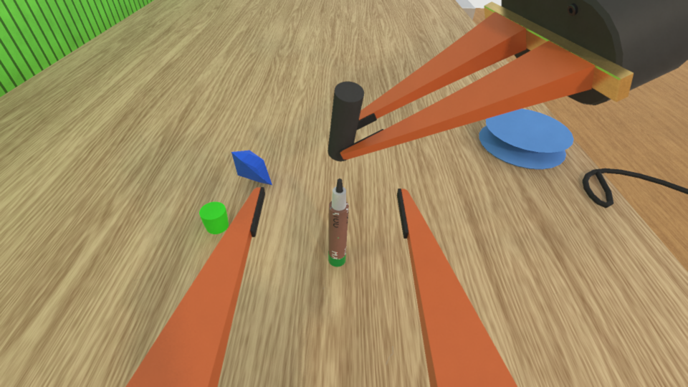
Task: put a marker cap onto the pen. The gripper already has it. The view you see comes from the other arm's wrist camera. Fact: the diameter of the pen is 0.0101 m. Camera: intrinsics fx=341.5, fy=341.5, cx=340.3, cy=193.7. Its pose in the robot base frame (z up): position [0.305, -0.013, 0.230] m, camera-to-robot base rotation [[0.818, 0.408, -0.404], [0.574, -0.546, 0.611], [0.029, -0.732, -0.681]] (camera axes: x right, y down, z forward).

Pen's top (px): (339, 180)
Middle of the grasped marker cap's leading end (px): (339, 152)
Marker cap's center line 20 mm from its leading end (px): (343, 128)
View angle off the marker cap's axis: 39 degrees
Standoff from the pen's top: 25 mm
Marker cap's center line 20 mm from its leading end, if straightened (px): (340, 122)
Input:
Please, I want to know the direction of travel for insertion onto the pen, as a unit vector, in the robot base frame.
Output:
[0.00, 0.00, -1.00]
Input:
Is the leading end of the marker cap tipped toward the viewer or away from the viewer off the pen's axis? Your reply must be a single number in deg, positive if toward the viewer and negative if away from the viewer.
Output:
-15
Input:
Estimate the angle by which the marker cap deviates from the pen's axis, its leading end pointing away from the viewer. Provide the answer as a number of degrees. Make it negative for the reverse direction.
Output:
+15
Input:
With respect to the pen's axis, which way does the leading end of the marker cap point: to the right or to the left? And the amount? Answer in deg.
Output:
Left, 5 degrees
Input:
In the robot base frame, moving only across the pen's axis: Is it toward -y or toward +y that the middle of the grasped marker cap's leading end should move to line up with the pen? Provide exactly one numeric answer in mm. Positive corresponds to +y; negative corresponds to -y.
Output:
+4
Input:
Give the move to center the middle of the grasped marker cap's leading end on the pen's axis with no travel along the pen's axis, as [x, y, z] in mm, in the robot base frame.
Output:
[-1.9, 3.9, 0.0]
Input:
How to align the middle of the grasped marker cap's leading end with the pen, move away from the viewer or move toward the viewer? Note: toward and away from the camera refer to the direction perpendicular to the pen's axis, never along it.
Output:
Away
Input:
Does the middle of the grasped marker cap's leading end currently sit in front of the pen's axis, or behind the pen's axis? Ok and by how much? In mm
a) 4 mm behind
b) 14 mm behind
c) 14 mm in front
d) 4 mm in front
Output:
d
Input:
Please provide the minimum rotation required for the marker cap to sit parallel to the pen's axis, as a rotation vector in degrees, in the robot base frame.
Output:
[-10, -12, 0]
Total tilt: 16 degrees
